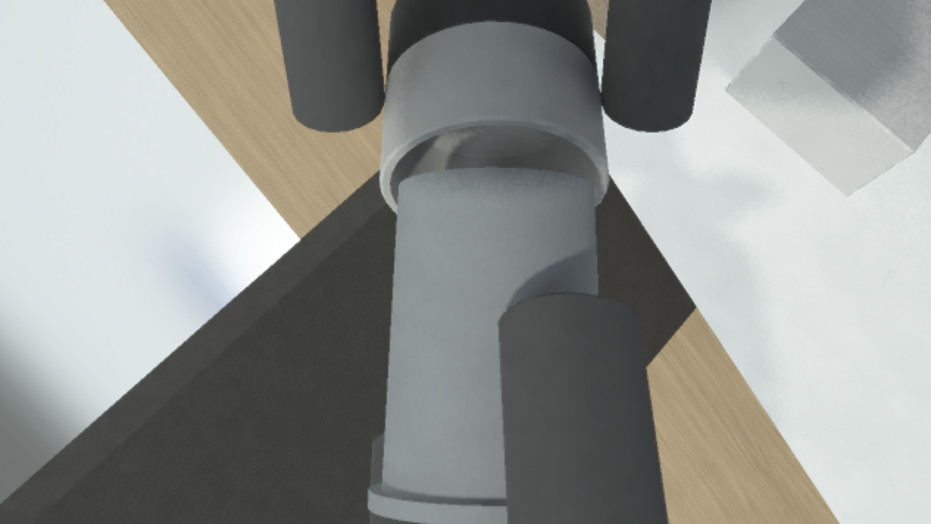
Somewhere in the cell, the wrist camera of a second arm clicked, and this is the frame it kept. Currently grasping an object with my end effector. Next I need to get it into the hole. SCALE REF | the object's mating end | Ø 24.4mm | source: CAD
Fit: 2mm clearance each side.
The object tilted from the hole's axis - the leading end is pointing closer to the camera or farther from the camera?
closer
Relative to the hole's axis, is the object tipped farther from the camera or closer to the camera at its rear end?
farther
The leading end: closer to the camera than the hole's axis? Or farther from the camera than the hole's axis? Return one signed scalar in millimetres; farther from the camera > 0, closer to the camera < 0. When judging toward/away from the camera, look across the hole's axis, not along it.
-7.8
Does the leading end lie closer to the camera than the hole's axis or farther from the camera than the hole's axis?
closer
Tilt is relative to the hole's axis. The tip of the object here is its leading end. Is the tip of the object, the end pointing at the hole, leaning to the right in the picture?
Yes
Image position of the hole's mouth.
(494, 188)
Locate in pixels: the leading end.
(496, 188)
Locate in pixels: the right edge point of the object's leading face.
(593, 189)
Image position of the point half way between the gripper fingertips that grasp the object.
(486, 389)
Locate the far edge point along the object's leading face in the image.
(497, 206)
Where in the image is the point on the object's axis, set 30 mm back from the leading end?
(494, 438)
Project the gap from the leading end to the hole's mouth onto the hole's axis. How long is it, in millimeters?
5.3 mm
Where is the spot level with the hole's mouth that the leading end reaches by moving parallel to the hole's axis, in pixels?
(495, 154)
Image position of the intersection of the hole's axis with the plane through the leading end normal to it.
(495, 221)
